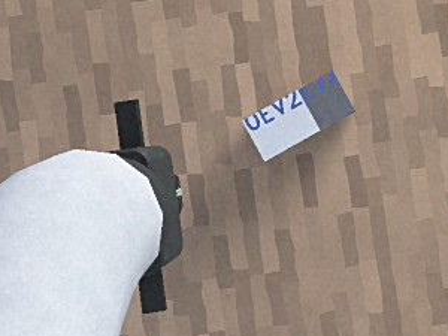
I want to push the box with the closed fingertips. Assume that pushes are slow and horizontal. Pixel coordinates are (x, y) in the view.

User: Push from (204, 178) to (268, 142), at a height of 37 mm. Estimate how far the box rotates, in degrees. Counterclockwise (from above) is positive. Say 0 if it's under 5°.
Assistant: 0
